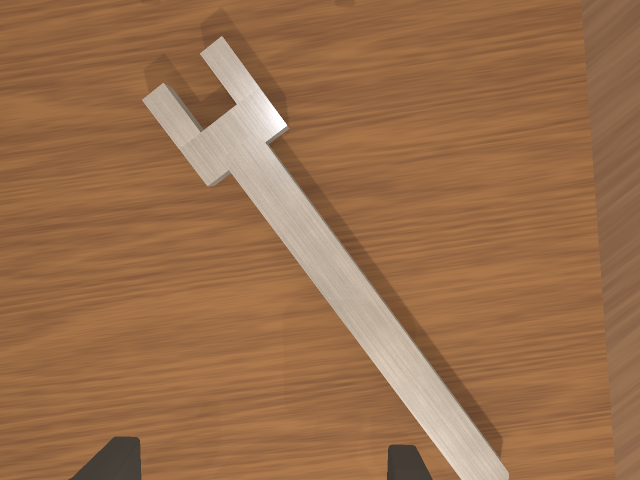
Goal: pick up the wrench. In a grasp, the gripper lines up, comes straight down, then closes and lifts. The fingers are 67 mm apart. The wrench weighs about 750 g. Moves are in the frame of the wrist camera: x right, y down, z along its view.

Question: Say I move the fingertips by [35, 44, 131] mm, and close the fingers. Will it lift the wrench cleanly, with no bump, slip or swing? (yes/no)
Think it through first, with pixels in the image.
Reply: Open fingertips: [294, 431] and [414, 434]
Their height above the table: 5 mm
Way in: a finger hits the wrench at [432, 427].
Answer: no

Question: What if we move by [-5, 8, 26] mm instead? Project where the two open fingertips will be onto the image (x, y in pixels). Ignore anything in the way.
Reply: [156, 454] and [360, 460]

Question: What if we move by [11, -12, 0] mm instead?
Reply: [180, 423] and [427, 430]

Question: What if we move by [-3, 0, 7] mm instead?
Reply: [140, 457] and [373, 464]
